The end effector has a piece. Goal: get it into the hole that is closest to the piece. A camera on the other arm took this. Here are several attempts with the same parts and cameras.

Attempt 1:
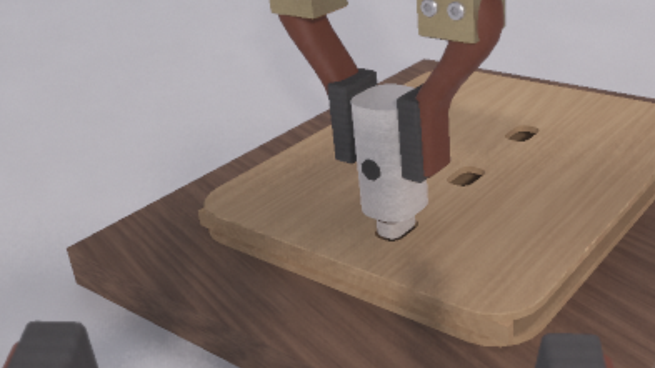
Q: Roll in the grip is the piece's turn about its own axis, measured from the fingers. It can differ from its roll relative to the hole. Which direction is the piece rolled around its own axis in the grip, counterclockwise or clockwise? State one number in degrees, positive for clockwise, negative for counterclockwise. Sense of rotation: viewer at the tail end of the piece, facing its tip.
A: 0.0
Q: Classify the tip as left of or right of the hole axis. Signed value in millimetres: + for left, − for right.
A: 0
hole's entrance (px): (396, 228)
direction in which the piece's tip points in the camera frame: [0.07, 0.90, 0.44]
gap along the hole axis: 0 mm

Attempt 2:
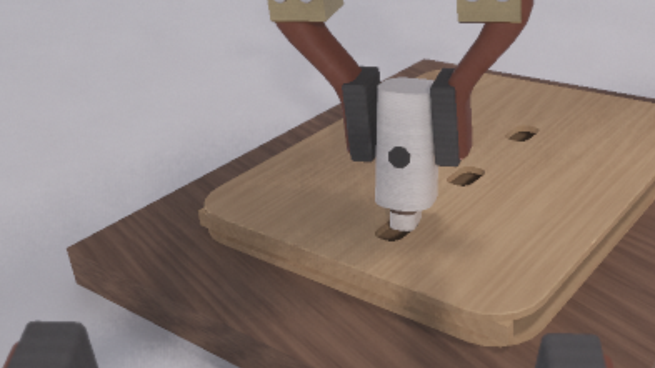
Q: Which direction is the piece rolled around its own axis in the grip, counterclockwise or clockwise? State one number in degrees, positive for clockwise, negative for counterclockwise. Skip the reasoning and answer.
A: -0.3
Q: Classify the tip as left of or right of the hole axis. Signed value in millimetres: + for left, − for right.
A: -3
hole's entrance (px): (396, 228)
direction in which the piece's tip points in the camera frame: [-0.03, 0.95, 0.32]
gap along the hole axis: 1 mm

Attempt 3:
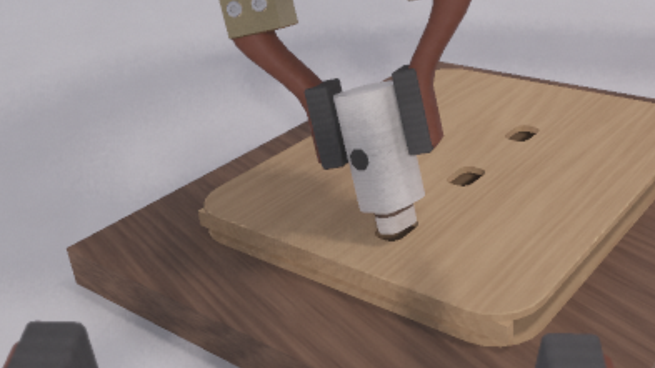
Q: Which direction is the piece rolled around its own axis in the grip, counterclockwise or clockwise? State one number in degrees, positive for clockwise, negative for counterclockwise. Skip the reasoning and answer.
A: 27.3
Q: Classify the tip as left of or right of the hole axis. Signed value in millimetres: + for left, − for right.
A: 0
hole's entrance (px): (396, 228)
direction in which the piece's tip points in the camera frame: [0.21, 0.95, 0.21]
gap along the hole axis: 2 mm

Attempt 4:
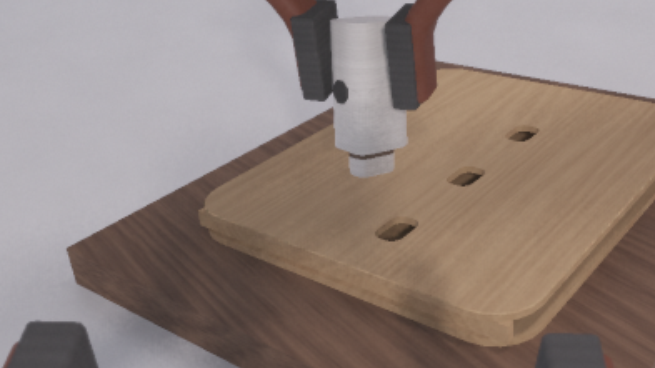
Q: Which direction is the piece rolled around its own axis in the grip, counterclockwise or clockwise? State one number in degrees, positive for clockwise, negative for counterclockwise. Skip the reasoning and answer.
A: 30.6
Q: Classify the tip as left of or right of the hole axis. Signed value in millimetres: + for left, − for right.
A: 6
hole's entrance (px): (396, 228)
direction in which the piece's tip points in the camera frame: [0.02, 0.97, 0.26]
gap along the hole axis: 24 mm

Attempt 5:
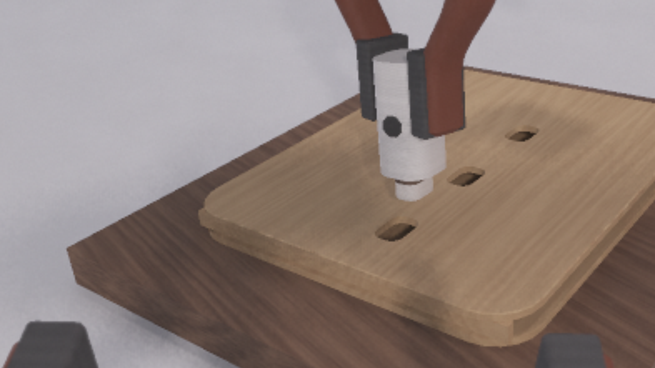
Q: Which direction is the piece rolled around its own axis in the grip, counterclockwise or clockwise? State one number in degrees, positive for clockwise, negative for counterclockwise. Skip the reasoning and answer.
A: -19.8
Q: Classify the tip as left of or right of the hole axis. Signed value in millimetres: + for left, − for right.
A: -7
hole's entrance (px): (396, 228)
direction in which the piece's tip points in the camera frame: [0.06, 0.94, 0.33]
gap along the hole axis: 9 mm

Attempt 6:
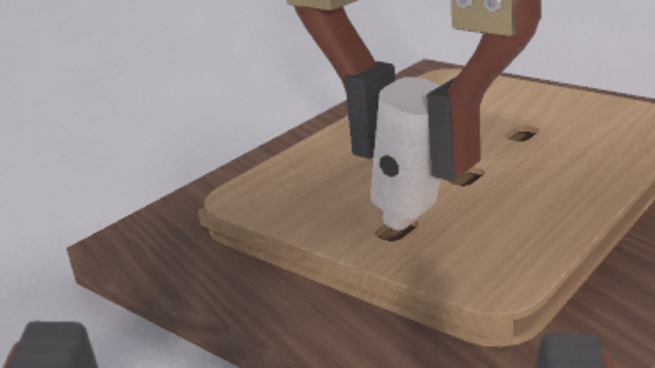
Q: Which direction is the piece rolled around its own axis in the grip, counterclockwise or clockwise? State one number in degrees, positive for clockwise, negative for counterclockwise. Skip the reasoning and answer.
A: 0.2
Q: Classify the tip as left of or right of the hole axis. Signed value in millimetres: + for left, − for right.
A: -2
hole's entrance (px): (396, 228)
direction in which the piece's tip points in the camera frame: [-0.09, 0.82, 0.57]
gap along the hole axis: 4 mm

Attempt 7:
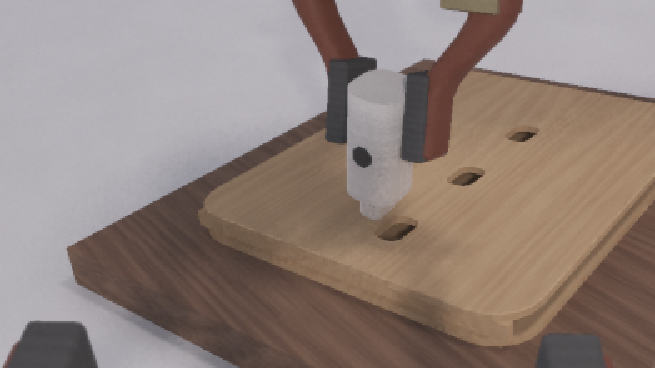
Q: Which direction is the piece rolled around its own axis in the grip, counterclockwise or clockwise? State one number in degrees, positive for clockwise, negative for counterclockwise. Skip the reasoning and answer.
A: 0.2
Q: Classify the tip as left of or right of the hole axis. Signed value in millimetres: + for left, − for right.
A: 5
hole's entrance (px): (396, 228)
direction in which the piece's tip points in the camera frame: [-0.04, 0.83, 0.56]
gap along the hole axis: 4 mm

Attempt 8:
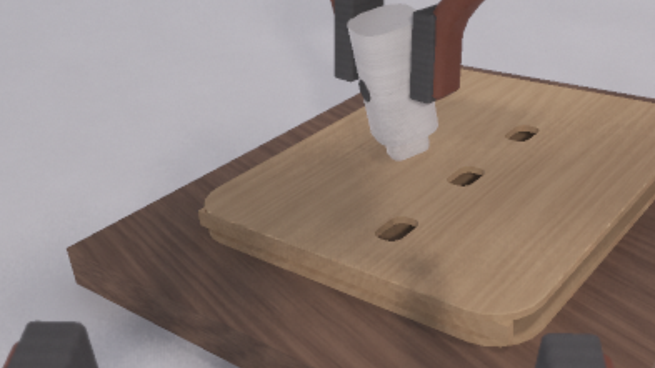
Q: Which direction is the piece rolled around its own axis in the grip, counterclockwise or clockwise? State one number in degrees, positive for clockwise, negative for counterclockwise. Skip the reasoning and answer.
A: 28.6
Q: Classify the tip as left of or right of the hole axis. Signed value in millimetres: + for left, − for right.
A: -6
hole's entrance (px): (396, 228)
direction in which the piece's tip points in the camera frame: [0.17, 0.82, 0.55]
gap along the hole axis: 23 mm
